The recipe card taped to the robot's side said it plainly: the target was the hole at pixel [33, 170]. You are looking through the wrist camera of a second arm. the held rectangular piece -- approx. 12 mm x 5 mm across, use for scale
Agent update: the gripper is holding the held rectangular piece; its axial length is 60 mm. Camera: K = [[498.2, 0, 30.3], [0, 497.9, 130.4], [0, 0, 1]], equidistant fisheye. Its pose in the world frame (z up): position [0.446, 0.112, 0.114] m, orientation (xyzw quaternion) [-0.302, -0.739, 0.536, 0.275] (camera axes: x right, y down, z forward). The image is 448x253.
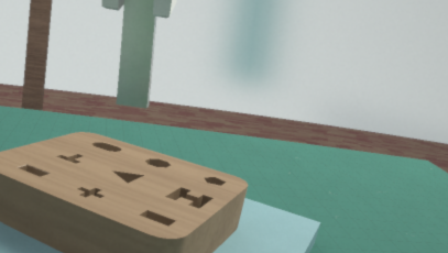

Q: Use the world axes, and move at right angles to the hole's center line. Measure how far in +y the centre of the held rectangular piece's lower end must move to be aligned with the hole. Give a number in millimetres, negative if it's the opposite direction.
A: -43.0
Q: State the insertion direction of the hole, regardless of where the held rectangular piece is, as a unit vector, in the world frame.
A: [0.00, 0.00, -1.00]
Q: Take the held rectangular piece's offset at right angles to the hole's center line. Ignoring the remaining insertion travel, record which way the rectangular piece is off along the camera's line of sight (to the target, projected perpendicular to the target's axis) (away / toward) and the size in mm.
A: Toward, 21.0 mm
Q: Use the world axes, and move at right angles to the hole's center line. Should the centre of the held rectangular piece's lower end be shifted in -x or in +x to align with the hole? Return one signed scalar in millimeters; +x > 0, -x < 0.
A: 4.2
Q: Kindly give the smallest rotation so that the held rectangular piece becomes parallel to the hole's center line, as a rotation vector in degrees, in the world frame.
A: [-2, 0, 0]
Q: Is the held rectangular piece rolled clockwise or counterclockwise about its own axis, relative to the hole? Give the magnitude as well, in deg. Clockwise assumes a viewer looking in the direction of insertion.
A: Counterclockwise, 20°
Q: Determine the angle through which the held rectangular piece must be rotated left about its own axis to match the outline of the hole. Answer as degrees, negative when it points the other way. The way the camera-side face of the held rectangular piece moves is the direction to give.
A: 20
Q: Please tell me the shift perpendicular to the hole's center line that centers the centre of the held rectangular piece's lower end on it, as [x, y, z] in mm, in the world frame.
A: [4.2, -43.0, 0.0]
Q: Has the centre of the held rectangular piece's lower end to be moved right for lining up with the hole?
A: No
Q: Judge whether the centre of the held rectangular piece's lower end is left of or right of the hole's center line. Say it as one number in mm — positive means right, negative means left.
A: 37.7
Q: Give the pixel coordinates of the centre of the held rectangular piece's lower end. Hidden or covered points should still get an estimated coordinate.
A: (132, 105)
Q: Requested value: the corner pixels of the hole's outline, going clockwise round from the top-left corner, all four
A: (17, 167), (27, 164), (49, 173), (39, 176)
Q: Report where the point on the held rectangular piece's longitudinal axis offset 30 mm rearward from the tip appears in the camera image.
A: (139, 27)
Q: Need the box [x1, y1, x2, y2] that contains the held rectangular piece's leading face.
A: [116, 102, 148, 108]
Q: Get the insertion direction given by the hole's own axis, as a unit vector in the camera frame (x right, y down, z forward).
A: [-0.08, 0.96, 0.27]
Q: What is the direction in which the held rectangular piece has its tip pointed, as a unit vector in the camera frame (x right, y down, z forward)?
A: [-0.05, 0.97, 0.25]
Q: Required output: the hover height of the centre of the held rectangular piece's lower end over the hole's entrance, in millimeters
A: 38.8 mm
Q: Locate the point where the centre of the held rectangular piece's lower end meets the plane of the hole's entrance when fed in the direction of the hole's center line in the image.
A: (119, 198)
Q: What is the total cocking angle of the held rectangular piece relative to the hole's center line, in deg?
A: 2°
